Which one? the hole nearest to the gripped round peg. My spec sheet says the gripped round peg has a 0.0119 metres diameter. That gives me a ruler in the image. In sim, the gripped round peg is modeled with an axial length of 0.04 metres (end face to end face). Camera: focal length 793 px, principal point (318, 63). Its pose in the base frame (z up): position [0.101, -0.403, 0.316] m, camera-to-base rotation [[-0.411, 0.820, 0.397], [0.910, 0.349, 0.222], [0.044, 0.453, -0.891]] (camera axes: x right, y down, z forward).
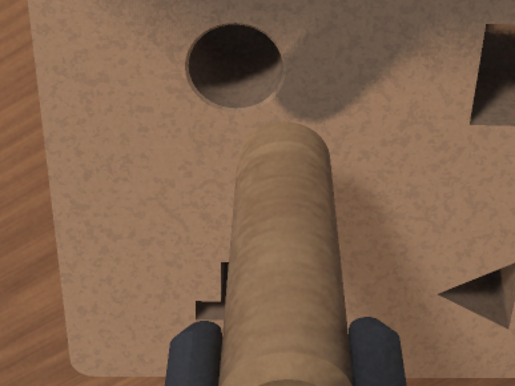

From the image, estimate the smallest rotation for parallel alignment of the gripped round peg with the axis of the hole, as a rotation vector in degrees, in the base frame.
[0, 0, 0]

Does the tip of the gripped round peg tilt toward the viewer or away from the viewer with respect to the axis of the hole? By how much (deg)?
0 degrees

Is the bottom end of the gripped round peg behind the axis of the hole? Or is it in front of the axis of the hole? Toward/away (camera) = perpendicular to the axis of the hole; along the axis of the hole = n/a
Behind

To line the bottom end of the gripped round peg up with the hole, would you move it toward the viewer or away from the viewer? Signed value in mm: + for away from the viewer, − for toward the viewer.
-6.7

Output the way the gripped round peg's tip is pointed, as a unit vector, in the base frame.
[0.00, 0.00, -1.00]

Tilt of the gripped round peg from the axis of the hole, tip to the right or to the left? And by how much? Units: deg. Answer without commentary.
0 degrees

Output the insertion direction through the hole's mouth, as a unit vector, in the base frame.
[0.00, 0.00, -1.00]

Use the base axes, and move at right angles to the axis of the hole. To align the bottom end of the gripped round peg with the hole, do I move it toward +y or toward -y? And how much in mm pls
-y, 8.8 mm

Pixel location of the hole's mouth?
(235, 68)

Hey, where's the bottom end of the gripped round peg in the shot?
(283, 155)

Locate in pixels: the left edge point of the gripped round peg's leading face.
(249, 153)

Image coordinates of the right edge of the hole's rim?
(282, 71)

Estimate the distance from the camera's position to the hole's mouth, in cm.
11.0 cm

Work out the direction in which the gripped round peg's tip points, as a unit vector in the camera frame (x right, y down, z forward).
[-0.04, -0.45, 0.89]

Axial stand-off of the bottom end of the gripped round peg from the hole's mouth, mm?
10.8 mm

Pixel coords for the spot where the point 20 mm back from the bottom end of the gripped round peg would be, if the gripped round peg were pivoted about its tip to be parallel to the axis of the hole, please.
(284, 258)

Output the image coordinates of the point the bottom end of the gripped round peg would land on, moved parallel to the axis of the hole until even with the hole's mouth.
(283, 113)
